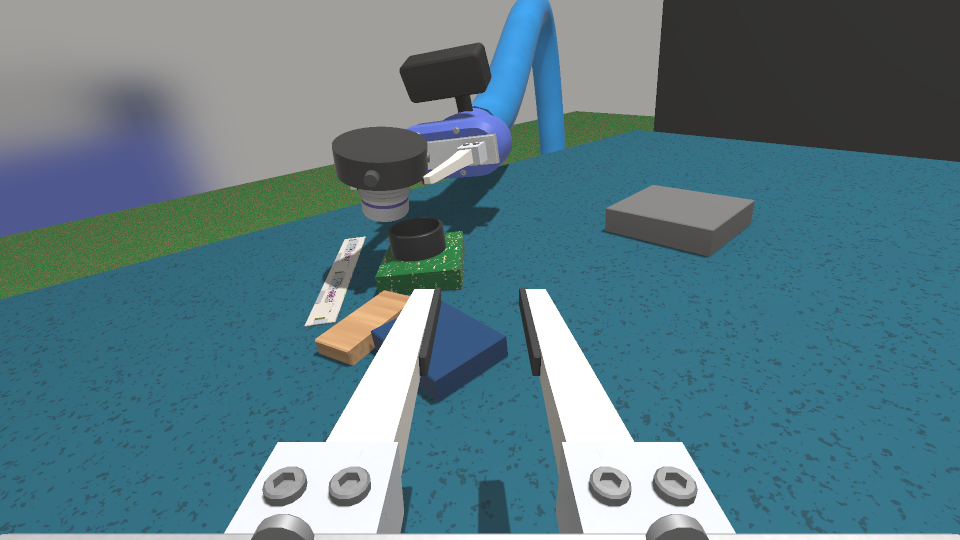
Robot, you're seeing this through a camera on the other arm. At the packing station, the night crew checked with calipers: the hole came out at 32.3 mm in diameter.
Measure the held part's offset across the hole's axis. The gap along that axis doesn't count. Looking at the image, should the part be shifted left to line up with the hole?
No
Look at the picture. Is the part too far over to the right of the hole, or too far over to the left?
left
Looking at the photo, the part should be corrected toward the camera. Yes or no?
Yes
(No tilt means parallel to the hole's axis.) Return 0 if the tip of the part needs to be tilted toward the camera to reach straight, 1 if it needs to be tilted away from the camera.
0
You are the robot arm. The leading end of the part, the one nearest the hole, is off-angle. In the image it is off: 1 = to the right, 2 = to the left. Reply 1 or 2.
2
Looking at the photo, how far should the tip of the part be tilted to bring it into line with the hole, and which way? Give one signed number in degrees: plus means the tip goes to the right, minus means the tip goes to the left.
7°
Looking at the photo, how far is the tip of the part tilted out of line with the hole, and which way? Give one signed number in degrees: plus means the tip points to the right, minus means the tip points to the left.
-7°
